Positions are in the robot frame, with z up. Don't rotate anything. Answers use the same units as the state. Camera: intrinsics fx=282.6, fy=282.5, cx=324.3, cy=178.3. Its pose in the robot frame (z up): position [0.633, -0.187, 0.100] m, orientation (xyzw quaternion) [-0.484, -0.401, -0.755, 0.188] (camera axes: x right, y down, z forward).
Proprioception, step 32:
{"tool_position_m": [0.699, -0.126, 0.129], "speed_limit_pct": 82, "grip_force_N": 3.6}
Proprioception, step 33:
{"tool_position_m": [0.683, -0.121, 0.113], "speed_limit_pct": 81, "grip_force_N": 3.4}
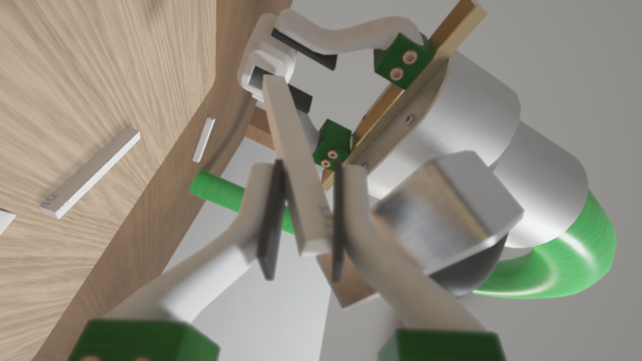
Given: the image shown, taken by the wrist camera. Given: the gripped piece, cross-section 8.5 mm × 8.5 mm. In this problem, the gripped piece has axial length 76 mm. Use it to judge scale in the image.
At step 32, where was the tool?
[0.699, -0.126, 0.129]
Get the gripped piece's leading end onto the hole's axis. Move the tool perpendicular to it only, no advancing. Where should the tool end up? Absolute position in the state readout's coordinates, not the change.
[0.685, -0.121, 0.109]
